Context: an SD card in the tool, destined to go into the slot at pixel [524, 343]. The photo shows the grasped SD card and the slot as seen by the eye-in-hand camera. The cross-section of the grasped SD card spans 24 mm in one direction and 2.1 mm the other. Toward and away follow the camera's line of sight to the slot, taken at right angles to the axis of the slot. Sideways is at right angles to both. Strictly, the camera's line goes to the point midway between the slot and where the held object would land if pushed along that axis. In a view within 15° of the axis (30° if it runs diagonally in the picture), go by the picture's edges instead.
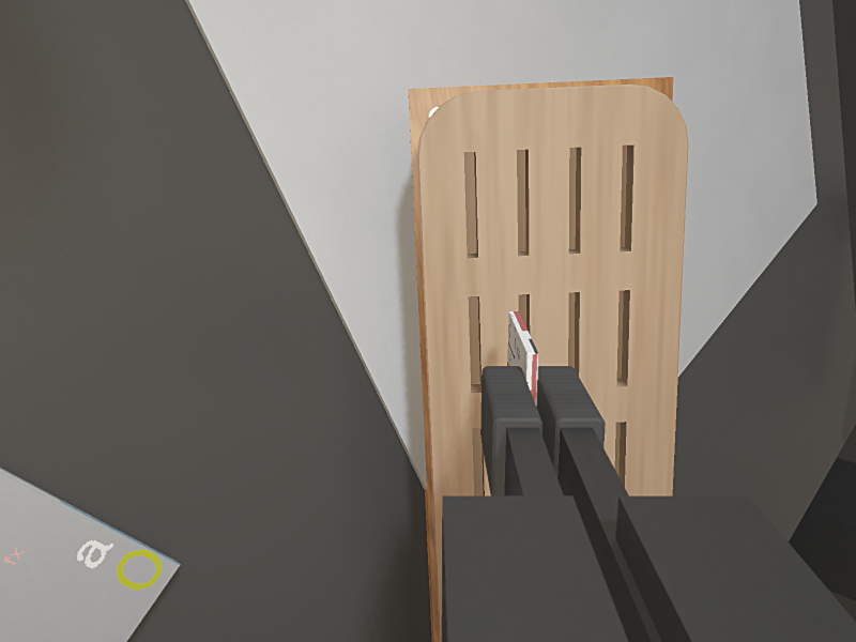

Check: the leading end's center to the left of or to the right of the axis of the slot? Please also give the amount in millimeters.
4.3 mm left

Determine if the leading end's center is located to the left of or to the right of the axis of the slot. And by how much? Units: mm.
4.3 mm left

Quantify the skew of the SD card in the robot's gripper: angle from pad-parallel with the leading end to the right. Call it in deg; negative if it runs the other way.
0

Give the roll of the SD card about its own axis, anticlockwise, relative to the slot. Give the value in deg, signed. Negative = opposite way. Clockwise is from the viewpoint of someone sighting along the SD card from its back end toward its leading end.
-2

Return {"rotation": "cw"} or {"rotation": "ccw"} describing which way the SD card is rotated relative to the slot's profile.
{"rotation": "cw"}

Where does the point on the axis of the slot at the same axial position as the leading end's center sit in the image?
(529, 355)

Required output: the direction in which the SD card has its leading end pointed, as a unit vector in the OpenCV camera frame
[-0.01, -0.26, 0.97]

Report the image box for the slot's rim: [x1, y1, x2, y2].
[518, 294, 530, 391]

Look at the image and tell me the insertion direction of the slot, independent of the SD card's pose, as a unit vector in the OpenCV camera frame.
[0.00, -0.26, 0.97]

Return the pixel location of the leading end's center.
(511, 361)

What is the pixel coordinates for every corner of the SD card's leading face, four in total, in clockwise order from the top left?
(508, 311), (517, 311), (514, 409), (505, 409)

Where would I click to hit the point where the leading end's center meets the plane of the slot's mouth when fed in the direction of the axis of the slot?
(507, 349)

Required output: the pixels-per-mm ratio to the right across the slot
4.1

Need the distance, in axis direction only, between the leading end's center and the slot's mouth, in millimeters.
9.5
